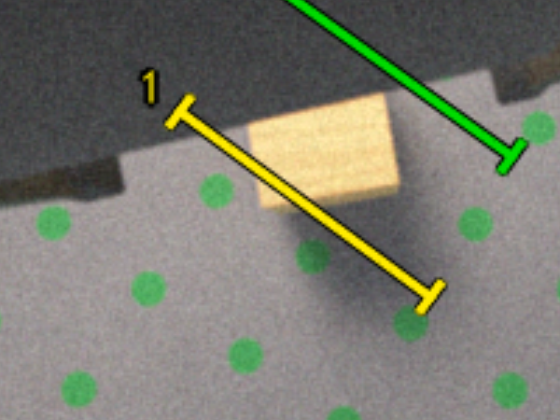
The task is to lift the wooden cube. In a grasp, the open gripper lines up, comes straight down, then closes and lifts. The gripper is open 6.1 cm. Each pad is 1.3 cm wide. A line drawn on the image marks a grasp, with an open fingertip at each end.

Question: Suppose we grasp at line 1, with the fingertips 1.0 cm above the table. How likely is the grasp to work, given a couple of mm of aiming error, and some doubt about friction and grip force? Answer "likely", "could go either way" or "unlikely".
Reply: unlikely
